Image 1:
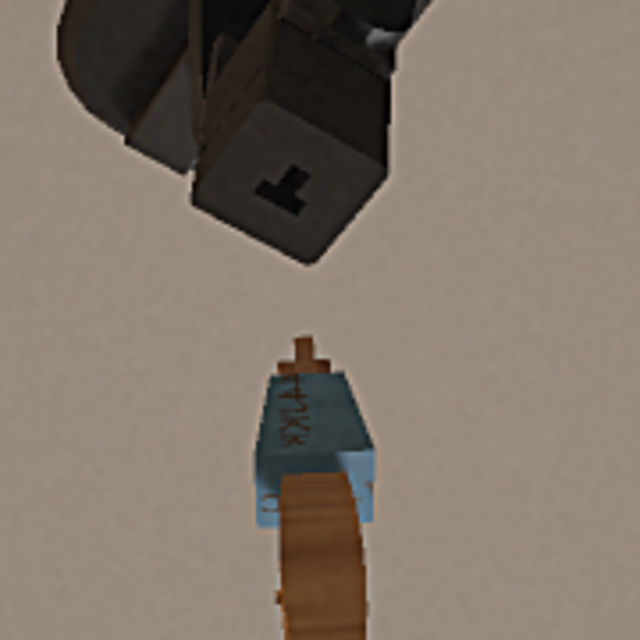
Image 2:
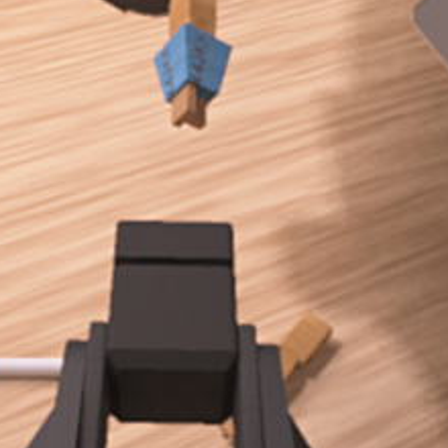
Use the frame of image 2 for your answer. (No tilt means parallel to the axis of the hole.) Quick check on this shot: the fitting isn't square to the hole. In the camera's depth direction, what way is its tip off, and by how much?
Away from the camera, 8°

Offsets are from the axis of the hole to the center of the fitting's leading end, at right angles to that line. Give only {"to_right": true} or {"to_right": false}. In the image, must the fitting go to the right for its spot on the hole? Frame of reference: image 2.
{"to_right": false}

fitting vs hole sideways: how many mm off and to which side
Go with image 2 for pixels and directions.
3 mm, right

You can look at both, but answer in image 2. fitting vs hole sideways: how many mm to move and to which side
3 mm, left

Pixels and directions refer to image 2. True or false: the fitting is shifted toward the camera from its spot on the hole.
True

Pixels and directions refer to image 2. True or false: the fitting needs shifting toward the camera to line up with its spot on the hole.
False
